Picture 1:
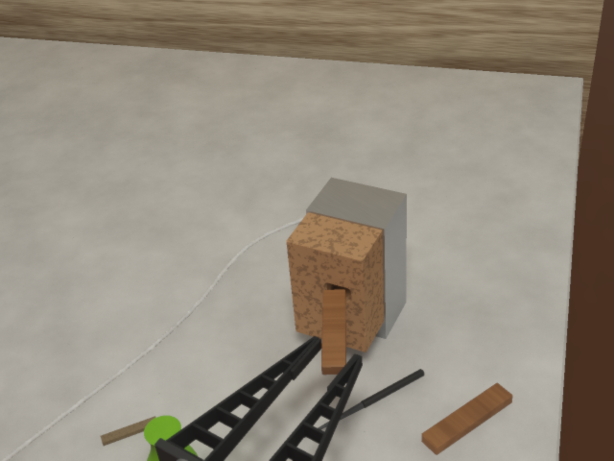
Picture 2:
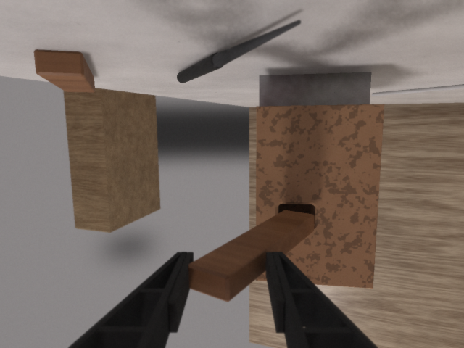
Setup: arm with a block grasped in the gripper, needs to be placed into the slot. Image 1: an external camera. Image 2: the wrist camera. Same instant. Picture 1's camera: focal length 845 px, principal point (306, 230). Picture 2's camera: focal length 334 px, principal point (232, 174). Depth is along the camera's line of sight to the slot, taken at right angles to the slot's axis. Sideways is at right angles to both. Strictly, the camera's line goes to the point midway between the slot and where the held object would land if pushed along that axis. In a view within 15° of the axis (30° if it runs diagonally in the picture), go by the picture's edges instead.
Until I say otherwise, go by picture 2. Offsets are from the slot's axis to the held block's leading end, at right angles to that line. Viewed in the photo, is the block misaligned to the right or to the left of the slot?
Right

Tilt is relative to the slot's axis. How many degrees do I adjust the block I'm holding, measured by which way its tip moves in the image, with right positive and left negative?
-24°

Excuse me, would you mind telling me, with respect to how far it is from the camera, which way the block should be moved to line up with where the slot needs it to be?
Nearer the camera
